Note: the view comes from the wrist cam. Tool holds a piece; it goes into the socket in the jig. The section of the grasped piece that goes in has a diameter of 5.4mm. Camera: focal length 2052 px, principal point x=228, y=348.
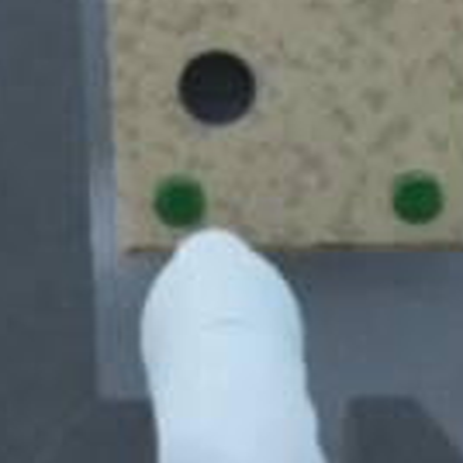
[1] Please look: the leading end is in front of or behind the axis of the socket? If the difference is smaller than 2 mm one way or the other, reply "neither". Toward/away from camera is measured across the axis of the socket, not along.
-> neither
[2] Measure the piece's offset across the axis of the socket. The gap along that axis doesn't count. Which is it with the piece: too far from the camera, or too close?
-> Too far from the camera, 1.5 mm.
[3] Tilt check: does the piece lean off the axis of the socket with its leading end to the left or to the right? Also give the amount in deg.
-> left, 3.3°
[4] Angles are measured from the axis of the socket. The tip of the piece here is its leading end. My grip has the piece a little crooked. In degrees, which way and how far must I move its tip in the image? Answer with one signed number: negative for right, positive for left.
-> -3.3°
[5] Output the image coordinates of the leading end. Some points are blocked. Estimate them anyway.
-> x=212, y=267
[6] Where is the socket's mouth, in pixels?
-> x=217, y=88
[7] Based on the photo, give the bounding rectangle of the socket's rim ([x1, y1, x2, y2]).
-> [180, 52, 253, 123]
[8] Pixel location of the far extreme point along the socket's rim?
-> x=215, y=124
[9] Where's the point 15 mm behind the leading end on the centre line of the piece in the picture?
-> x=224, y=356
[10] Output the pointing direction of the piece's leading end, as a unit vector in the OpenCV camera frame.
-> [-0.05, -0.39, 0.92]
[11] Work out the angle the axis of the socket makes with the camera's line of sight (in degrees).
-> 15.7°
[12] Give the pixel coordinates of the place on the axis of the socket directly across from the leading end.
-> x=212, y=246
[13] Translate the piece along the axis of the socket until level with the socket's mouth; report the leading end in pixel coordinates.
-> x=217, y=105
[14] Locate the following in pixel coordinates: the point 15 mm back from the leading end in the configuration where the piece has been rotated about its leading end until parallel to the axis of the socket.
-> x=209, y=356
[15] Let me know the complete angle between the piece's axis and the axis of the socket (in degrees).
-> 3.3°
